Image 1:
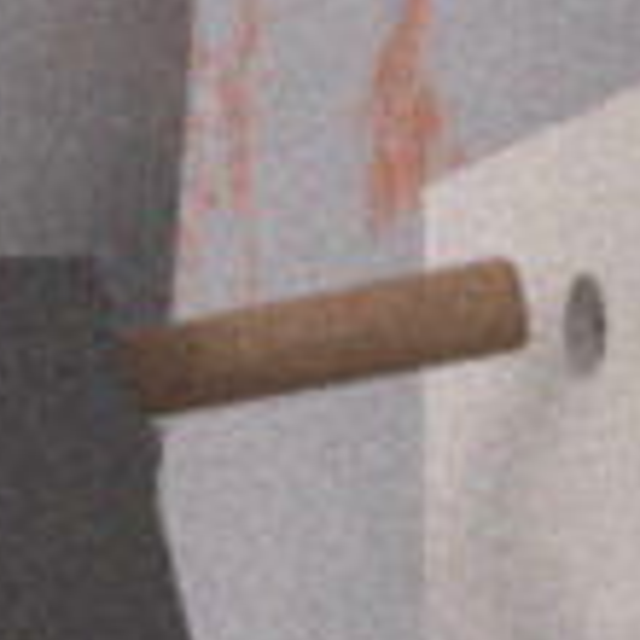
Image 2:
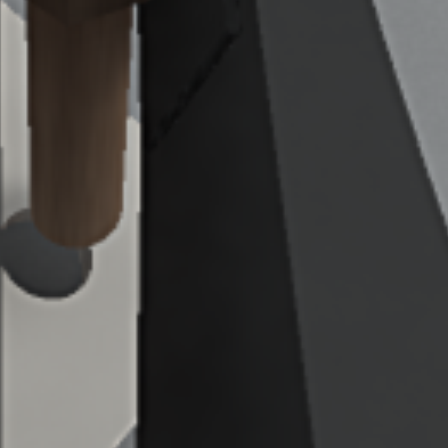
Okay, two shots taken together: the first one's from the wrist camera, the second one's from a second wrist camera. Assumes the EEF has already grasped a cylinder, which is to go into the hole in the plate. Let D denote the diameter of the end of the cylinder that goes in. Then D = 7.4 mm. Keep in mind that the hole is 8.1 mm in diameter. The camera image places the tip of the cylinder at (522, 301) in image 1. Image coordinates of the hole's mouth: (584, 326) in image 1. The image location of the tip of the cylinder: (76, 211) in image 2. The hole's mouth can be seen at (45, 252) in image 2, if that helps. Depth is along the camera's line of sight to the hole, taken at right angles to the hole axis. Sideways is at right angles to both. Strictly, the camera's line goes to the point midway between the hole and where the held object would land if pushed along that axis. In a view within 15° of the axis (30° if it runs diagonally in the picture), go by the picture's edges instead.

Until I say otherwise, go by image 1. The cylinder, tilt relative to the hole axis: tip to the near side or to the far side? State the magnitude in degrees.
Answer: near side, 14.2°
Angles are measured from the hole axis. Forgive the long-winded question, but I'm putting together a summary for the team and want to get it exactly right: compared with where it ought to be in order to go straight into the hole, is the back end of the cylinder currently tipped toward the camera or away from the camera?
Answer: Away
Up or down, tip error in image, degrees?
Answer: Up 11.5°
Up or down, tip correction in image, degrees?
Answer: Down 11.5°
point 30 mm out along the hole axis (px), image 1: (182, 326)
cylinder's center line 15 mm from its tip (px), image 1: (320, 340)
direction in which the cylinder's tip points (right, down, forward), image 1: [0.95, -0.19, -0.25]
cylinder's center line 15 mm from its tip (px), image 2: (77, 111)
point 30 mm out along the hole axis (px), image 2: (179, 62)
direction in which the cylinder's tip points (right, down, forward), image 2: [-0.01, 0.64, 0.76]
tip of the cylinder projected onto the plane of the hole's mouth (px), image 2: (58, 236)
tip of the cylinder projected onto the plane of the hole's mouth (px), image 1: (583, 301)
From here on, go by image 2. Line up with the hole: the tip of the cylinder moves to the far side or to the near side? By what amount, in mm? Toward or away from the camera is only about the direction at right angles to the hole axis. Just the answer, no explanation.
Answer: near side, 2 mm
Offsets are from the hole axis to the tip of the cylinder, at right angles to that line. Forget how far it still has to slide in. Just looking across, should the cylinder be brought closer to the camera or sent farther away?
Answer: closer
